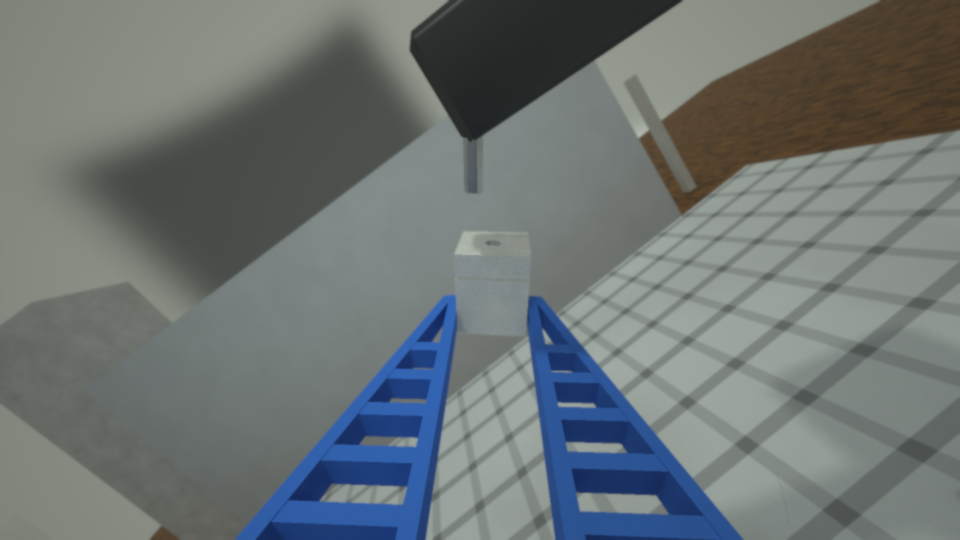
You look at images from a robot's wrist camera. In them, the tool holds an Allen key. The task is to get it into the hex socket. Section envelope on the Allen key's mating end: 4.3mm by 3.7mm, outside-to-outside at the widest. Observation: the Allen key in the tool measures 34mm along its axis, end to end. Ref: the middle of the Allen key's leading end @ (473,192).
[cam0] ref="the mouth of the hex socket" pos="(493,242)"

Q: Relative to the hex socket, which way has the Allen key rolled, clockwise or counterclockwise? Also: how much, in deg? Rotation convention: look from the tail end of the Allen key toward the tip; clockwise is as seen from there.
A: clockwise, 1 degree
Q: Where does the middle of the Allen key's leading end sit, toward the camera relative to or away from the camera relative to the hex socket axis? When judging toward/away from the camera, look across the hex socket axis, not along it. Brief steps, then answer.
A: Tip at (473,192), hex socket at (493,242)
Gap along the axis ≈ 14.7 mm
Pushed straight in, it lands at (474,252)
Its miss has a component of 9.8 px toward the camera
Scale that way ≈ 1.41 px/mm
Offset = 9.8 / 1.41 = 7.0 mm
Answer: toward
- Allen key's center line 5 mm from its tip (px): (473,170)
